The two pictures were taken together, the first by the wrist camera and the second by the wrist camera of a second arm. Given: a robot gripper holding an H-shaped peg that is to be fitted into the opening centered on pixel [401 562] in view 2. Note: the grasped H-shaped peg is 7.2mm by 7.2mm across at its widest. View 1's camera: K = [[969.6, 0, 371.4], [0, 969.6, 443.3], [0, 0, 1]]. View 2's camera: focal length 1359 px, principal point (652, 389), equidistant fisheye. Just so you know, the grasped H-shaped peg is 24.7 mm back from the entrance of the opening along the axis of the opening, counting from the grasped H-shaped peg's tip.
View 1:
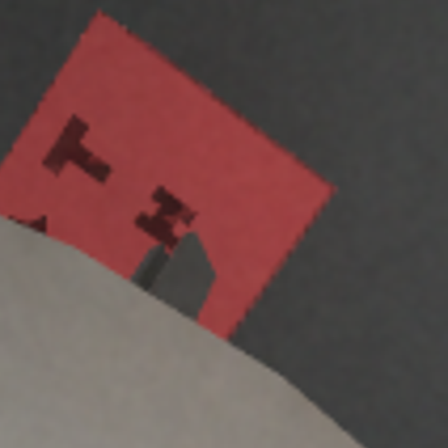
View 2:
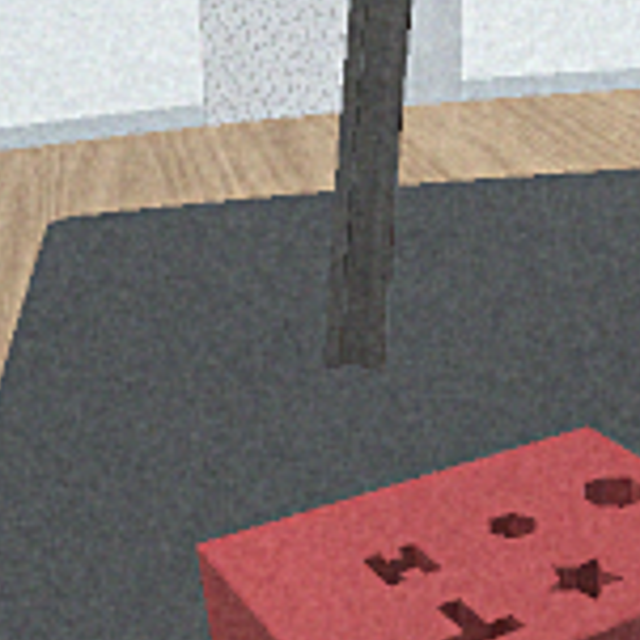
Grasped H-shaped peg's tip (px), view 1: (184, 261)
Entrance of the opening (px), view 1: (165, 218)
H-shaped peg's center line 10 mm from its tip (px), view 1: (171, 283)
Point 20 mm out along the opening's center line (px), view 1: (139, 223)
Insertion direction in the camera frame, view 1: [-0.01, -0.26, 0.97]
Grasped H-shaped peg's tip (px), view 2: (355, 363)
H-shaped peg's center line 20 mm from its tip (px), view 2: (365, 204)
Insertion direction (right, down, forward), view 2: [-0.02, 0.91, 0.40]
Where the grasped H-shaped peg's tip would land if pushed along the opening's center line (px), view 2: (368, 534)
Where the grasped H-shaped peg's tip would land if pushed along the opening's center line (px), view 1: (209, 250)
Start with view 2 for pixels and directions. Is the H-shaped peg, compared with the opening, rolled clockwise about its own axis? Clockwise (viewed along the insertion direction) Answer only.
Yes
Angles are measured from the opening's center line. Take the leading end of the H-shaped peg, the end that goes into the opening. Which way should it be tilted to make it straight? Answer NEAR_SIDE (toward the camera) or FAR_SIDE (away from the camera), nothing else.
FAR_SIDE
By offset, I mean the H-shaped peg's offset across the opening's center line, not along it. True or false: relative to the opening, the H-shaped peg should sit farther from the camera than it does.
False
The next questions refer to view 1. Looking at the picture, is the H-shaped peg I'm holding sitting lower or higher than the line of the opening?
lower
